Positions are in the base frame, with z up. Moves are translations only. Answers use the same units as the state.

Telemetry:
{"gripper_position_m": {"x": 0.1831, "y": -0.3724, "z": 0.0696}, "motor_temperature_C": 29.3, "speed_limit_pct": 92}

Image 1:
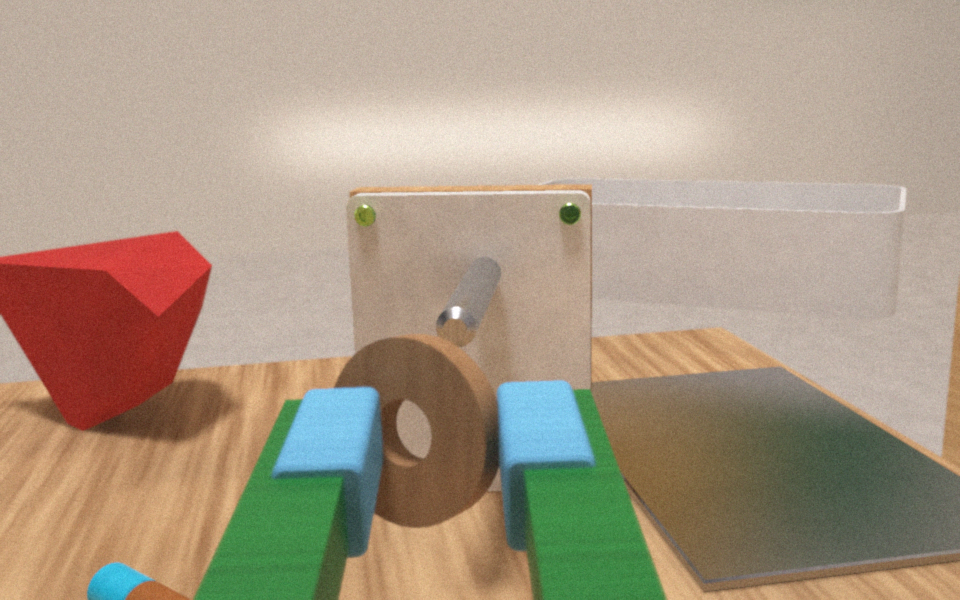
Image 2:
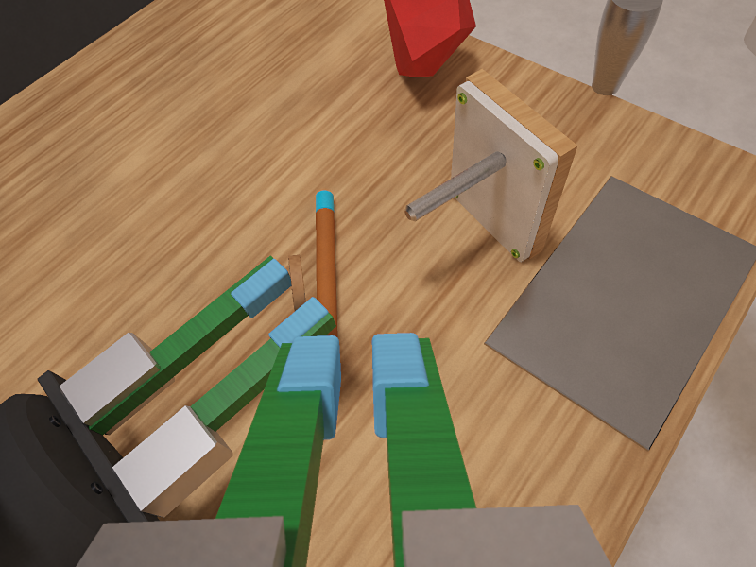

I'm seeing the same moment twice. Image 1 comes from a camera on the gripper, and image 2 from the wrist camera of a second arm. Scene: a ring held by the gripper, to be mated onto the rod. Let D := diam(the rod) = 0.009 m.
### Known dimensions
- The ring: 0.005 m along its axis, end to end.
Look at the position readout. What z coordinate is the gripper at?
0.0696

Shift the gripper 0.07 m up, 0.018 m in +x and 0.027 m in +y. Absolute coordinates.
{"x": 0.2011, "y": -0.3454, "z": 0.1396}
